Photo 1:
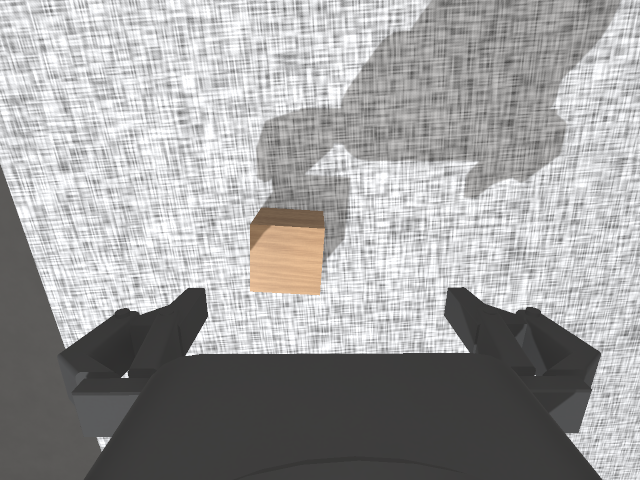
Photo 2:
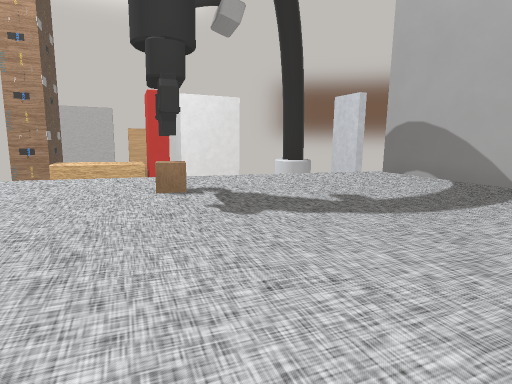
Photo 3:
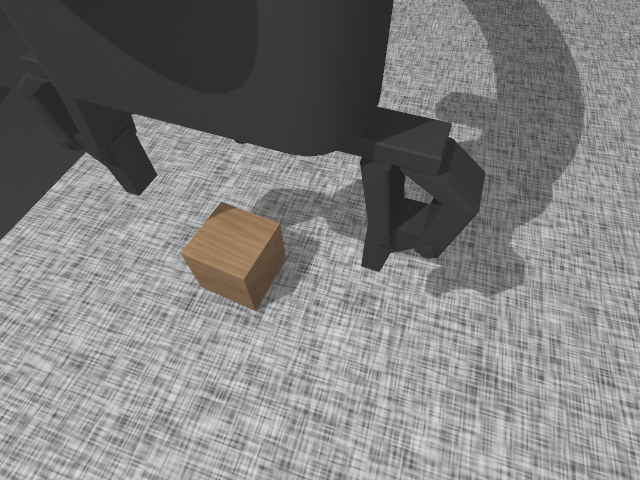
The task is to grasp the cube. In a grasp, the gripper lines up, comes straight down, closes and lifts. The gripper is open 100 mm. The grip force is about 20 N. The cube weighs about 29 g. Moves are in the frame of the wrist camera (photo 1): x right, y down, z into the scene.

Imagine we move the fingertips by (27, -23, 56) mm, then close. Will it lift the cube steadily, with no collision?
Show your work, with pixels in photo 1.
Open fingertips: (284, 245) and (456, 245)
Their height above the table: 9 mm
Way in: a finger hits the cube at (278, 250).
Answer: No
